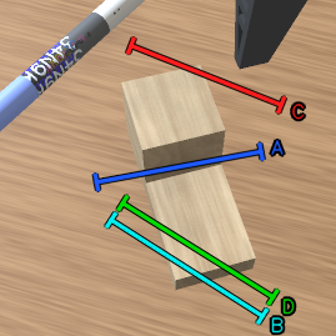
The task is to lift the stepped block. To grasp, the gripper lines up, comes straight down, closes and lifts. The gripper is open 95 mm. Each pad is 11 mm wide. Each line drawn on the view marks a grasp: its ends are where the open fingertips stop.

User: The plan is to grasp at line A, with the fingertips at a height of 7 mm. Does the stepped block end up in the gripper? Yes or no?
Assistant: Yes
